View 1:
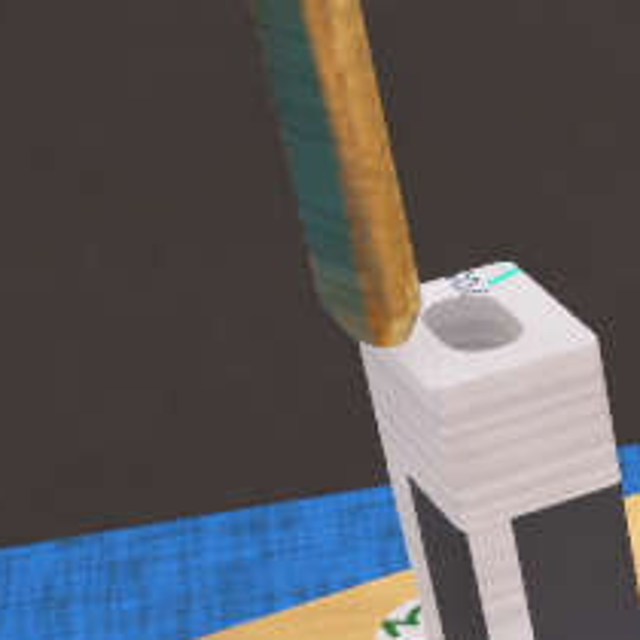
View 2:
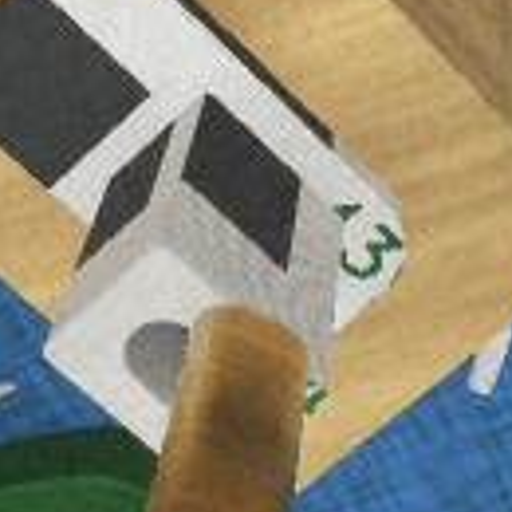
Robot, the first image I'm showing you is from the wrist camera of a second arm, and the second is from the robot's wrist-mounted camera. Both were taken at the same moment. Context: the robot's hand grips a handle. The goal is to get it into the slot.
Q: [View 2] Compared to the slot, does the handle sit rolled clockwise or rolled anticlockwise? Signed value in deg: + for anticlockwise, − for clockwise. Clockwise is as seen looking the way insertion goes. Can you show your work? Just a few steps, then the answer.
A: Across its leading end, its midline runs from x=220, y=312 to x=287, y=343
Matched to the slot, that would run from x=227, y=304 to x=280, y=351
So it's rolled about 19° anticlockwise
Answer: 19

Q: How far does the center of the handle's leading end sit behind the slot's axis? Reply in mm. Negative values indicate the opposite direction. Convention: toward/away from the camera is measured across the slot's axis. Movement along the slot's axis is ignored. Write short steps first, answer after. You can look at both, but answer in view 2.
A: View 2: leading end at x=254, y=328, slot at x=185, y=375
View 1: leading end at x=378, y=334, slot at x=472, y=322
Let g be the gap along the axis, d the offset away from view 2's camera, and s the offset to the right in view 2
s ≈ 6.2 mm
In view 2 it looks -6.5 mm out along the axis: 0.52 g + 0.85 d - 0.03 s = -6.5
In view 1 it looks 0.2 mm out along the axis: 0.91 g + 0.32 d + 0.26 s = 0.2
Solving: g = 1.4 mm, d = -8.3 mm
Answer: -8.3
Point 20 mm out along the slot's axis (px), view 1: x=437, y=147
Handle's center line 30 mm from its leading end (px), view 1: x=317, y=61
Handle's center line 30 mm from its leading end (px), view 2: x=225, y=484
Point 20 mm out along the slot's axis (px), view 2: x=161, y=476
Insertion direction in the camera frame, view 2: [0.00, -0.48, 0.88]
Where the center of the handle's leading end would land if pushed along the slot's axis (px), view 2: x=255, y=321
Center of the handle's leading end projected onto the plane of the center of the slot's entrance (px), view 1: x=381, y=347

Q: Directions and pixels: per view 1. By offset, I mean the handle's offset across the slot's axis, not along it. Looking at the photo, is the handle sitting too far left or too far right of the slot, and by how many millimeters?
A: Too far left, 10.1 mm

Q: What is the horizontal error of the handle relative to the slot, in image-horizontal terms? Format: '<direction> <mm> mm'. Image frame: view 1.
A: left 10.1 mm
